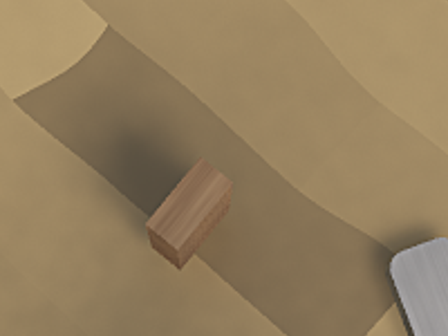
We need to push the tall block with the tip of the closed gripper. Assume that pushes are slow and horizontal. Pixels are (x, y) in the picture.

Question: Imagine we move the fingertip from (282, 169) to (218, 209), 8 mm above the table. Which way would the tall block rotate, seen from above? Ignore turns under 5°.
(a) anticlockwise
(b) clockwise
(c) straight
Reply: c
